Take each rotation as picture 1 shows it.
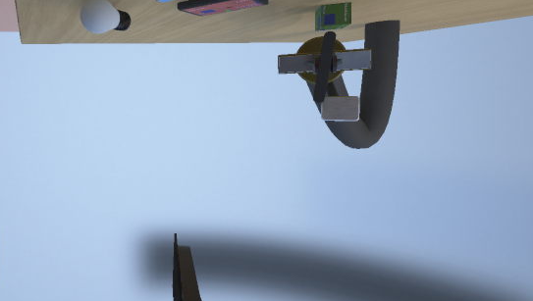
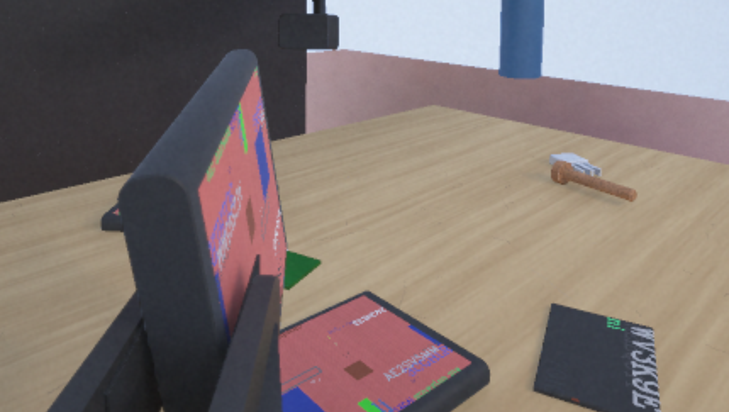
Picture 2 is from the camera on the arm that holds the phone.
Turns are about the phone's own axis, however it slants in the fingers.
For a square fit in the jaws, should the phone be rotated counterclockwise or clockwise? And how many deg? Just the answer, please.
Counterclockwise, 8.5°

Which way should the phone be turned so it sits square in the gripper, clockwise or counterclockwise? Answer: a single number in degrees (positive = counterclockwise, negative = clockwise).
8.5

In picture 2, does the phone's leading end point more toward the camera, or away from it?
Away
